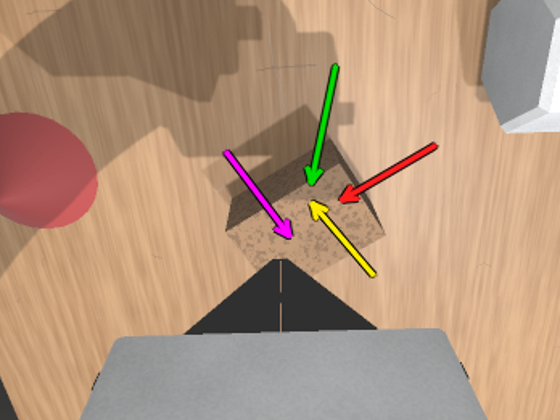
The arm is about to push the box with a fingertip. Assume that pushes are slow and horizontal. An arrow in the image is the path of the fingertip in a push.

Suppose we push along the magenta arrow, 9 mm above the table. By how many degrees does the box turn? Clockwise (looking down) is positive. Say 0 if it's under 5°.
-36
